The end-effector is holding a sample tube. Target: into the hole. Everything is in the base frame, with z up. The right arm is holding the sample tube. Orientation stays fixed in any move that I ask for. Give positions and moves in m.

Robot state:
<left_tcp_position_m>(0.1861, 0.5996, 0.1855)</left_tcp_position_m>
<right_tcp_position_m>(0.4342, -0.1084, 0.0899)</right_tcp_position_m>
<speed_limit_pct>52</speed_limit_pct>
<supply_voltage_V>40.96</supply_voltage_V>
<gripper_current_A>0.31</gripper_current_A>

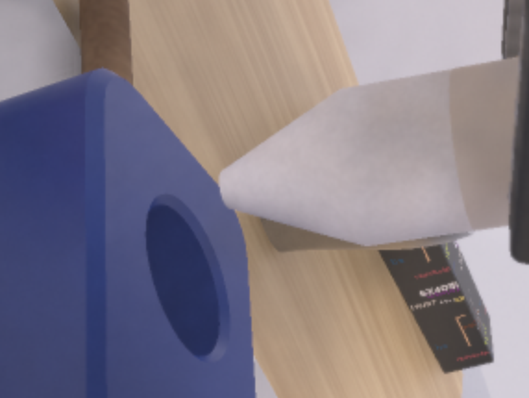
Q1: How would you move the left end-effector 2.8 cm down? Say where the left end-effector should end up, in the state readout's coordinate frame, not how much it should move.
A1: (0.1861, 0.5996, 0.1575)

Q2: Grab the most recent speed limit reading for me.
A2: 52%
